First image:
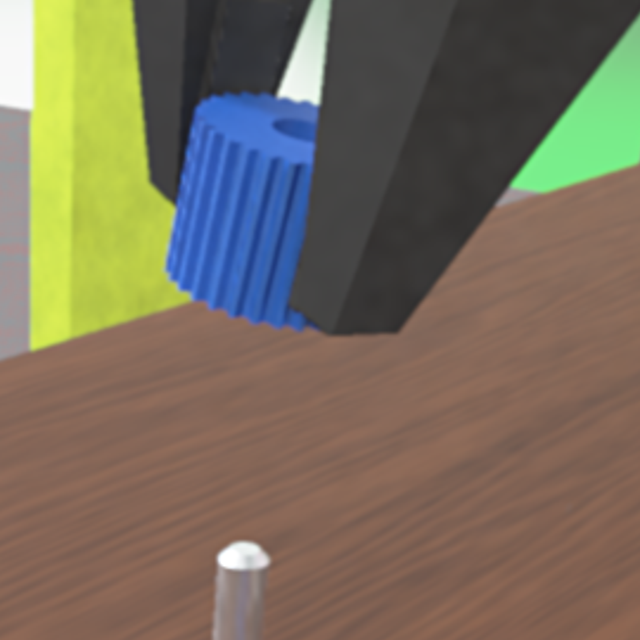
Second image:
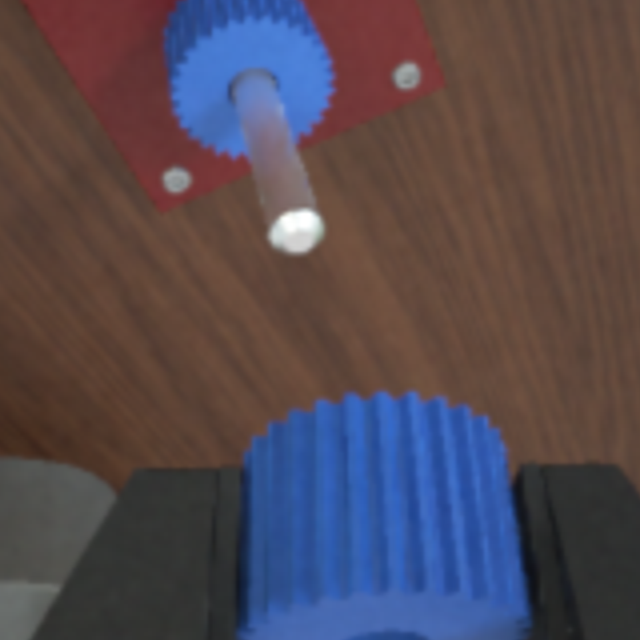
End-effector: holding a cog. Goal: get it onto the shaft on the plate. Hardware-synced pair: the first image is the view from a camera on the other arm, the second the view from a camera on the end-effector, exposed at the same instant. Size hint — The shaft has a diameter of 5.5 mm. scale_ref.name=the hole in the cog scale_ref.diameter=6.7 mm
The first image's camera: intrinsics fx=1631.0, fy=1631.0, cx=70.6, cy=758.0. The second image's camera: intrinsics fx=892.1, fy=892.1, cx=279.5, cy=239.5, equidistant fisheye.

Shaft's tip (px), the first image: (244, 548)
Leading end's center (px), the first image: (268, 285)
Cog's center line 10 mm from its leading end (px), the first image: (292, 186)
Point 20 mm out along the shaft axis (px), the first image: (258, 367)
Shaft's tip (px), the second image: (299, 240)
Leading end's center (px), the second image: (374, 468)
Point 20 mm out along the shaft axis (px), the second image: (344, 388)
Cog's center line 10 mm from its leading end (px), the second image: (380, 581)
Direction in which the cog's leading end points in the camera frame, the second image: [0.01, -0.69, 0.72]
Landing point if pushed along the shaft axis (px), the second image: (305, 246)
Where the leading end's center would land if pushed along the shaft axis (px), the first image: (248, 545)
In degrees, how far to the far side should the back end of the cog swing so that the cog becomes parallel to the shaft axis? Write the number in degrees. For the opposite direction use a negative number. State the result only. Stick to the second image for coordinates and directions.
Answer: -2
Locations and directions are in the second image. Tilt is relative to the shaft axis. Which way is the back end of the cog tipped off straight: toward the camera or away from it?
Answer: The back end is tipped away from the camera.
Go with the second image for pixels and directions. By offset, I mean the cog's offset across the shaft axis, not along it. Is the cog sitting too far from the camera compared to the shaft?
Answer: Yes
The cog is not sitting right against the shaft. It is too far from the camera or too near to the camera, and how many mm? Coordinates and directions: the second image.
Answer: Too far from the camera, by 1 mm.
